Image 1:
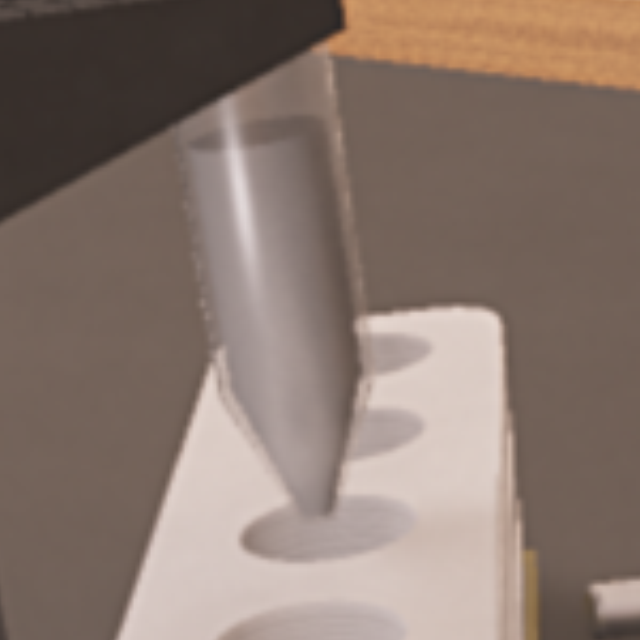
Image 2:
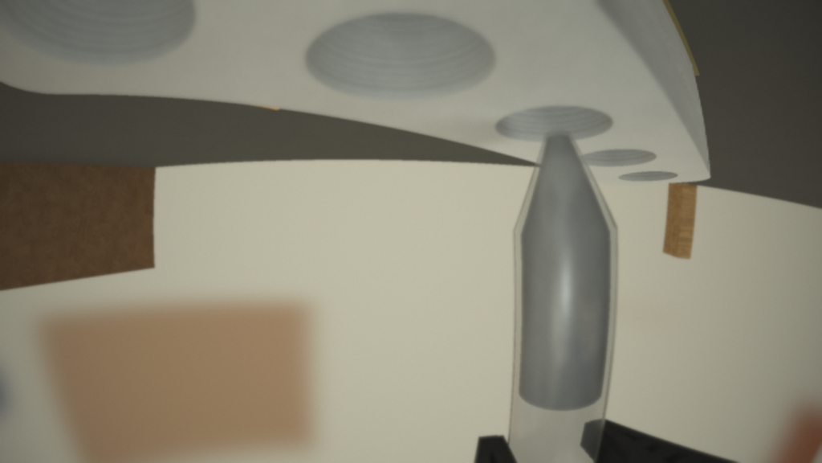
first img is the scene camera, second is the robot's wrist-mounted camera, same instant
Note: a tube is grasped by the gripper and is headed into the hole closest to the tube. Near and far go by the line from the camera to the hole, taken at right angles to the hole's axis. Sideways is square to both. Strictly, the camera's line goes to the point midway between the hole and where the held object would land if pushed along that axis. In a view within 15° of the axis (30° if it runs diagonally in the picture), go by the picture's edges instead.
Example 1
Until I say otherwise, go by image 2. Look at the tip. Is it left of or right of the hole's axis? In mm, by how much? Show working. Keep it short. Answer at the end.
Tip at (557, 133), hole at (554, 126)
Gap along the axis ≈ 1.7 mm
Pushed straight in, it lands at (556, 125)
Its miss has a component of 2.7 px right
Scale that way ≈ 5.07 px/mm
Offset = 2.7 / 5.07 = 0.5 mm
So: Right, 0.5 mm
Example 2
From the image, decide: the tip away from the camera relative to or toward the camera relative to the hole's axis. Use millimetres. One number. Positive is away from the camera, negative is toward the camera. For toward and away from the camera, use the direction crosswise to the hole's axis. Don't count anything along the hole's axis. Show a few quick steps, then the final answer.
Image 2: tip at (557, 133), hole at (554, 126)
Image 1: tip at (318, 517), hole at (327, 527)
Let g be the gap along the axis, d the offset away from image 2's camera, and s the offset to the right in image 2
s ≈ 0.5 mm
In image 2 it looks 1.3 mm out along the axis: 0.96 g + 0.29 d = 1.3
In image 1 it looks -1.1 mm across the axis (right is positive): 0.57 d - 0.82 s = -1.1
Solving: g = 1.7 mm, d = -1.2 mm
So: -1.2
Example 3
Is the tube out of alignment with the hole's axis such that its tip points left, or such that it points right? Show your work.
Tip at (557, 133)
50 mm back along its center line: (560, 392)
If it were straight, that would be at (551, 393)
The difference has a component of 8.9 px right
At about 4.9 px/mm, that's 8.9 / 4.9 = 1.8 mm
Its back end leans asin(1.8 / 50) = 2° that way, so its tip points left
So: Left
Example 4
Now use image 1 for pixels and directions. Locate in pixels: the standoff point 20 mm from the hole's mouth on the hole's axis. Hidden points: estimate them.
(308, 380)
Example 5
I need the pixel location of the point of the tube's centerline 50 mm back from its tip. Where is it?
(256, 130)
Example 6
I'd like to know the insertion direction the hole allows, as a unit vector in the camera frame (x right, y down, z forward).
[0.16, 0.88, 0.45]
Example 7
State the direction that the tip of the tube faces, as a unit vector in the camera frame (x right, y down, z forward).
[0.18, 0.89, 0.42]
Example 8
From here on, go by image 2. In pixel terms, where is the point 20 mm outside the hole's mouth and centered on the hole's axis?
(558, 230)
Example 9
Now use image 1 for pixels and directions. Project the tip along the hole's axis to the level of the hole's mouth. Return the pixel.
(320, 530)
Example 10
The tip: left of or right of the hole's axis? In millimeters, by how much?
Left, 1.1 mm
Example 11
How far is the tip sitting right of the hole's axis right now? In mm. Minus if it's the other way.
-1.1
